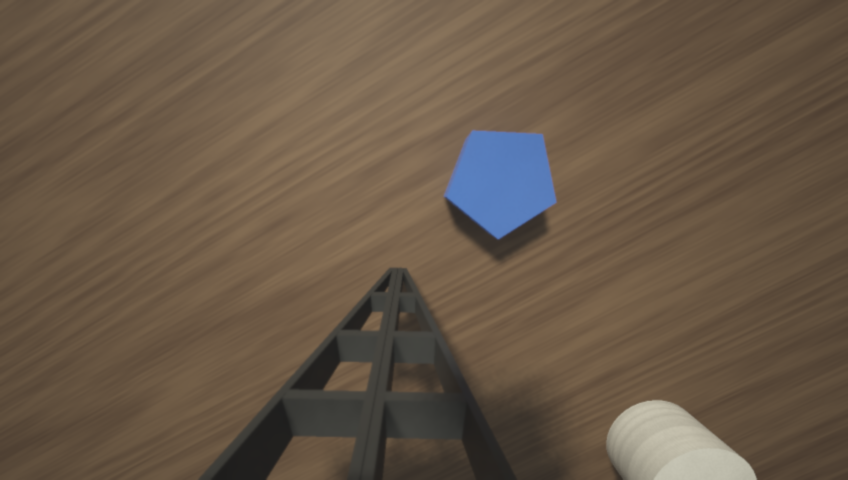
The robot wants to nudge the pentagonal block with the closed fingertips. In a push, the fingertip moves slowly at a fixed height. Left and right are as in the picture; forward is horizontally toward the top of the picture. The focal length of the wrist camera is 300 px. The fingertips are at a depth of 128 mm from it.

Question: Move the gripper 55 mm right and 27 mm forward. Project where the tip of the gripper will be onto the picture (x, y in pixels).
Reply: (530, 209)

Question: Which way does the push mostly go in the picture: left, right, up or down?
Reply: right

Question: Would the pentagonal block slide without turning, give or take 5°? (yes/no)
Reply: no
